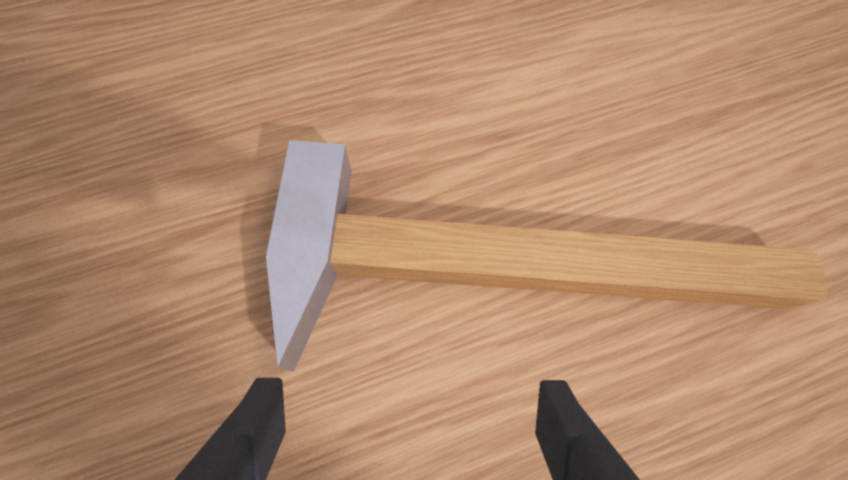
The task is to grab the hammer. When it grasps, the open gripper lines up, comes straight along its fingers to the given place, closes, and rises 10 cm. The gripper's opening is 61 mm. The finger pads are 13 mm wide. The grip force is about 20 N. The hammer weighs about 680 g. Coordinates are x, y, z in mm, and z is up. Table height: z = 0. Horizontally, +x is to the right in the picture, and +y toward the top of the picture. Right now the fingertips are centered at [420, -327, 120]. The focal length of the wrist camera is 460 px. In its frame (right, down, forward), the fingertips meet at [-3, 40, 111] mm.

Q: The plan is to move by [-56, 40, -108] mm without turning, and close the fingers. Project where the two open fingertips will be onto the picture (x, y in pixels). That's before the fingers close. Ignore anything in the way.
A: [233, 321] and [359, 322]

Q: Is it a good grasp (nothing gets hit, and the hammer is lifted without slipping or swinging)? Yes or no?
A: No

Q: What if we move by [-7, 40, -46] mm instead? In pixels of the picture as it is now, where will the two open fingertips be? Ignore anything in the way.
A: [309, 290] and [476, 292]

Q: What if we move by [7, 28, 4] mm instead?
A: [319, 289] and [558, 292]
